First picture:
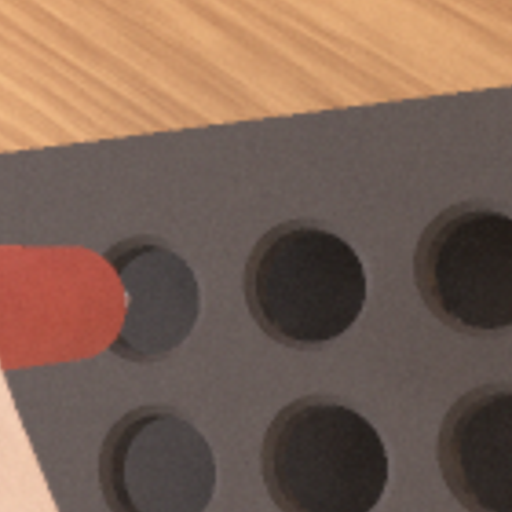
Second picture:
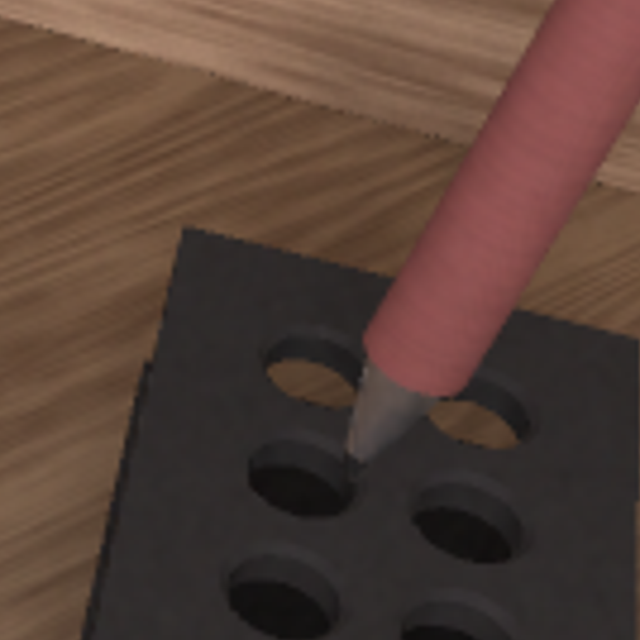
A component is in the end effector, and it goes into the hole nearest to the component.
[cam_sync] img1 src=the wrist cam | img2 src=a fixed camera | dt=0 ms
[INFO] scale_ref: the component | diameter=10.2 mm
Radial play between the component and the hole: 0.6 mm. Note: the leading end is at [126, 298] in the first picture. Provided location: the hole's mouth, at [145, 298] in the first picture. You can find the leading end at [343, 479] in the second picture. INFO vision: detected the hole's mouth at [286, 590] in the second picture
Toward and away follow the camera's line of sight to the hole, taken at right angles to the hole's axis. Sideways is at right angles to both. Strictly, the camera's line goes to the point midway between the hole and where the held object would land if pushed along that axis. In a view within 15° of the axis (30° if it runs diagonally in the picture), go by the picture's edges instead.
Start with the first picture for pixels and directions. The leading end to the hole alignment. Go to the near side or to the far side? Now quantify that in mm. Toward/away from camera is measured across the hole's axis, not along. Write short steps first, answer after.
The first picture: leading end at [126, 298], hole at [145, 298]
The second picture: leading end at [343, 479], hole at [286, 590]
Let g be the gap along the axis, d the offset away from the first picture's camera, and s the offset downward in the first picture
s ≈ 0.6 mm
In the first picture it looks 1.7 mm out along the axis: 0.38 g + 0.93 d = 1.7
In the second picture it looks 12.0 mm out along the axis: 0.71 g - 0.69 d - 0.16 s = 12.0
Solving: g = 13.5 mm, d = -3.7 mm
Final answer: Far side, 3.7 mm

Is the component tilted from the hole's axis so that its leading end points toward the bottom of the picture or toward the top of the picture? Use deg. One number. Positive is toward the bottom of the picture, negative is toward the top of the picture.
-6

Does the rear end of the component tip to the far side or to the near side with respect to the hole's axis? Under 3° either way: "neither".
Near side
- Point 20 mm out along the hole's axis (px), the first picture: [69, 274]
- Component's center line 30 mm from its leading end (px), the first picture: [20, 306]
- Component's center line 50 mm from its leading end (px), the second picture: [586, 69]
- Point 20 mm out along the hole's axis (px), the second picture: [339, 449]
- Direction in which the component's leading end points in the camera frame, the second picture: [-0.24, 0.73, 0.64]
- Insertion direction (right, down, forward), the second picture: [-0.09, 0.73, 0.67]
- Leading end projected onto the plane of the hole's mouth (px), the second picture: [307, 573]
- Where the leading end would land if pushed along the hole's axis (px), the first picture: [175, 313]
